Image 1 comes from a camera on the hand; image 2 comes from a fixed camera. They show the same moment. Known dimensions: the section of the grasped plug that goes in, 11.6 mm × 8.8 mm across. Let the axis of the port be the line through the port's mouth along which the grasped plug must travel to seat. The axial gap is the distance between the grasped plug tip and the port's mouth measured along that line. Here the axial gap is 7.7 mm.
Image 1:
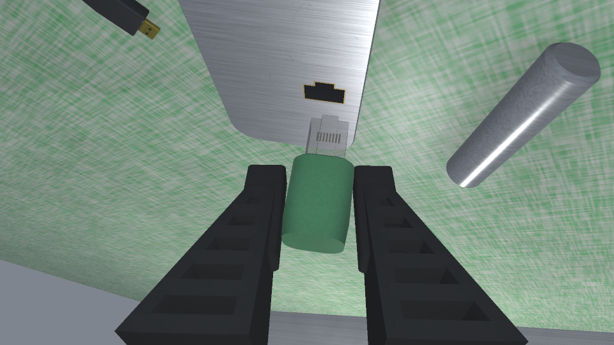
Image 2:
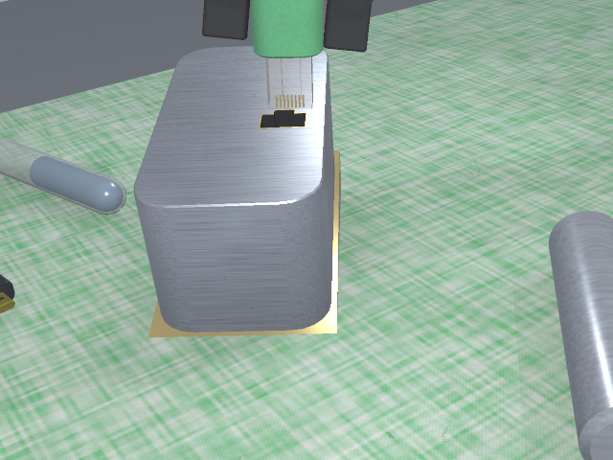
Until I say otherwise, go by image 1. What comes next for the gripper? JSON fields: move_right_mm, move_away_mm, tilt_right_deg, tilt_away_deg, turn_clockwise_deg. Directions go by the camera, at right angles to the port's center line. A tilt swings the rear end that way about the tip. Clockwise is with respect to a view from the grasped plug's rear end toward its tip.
{"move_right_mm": -3.4, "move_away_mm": -5.0, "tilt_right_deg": -1, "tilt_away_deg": 7, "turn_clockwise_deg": 0}

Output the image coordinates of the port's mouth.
[324, 94]

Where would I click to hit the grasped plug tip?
[329, 125]

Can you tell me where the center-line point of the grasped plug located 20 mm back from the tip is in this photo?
[321, 181]

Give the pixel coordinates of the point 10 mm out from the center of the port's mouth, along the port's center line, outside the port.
[318, 122]

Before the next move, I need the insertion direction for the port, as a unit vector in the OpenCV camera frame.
[0.18, -0.92, 0.36]

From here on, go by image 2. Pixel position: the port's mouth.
[283, 120]

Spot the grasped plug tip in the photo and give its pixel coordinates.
[291, 104]

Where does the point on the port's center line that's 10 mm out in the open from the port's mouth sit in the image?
[280, 88]

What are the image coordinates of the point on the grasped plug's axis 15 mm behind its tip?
[288, 49]

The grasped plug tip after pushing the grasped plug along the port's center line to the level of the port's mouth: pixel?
[293, 129]

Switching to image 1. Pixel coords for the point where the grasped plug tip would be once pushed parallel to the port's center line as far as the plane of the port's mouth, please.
[333, 104]

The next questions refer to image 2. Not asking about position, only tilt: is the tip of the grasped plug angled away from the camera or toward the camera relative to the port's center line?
toward

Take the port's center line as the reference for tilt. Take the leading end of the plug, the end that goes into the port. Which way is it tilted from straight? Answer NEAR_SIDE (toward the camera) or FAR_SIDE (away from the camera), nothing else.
NEAR_SIDE
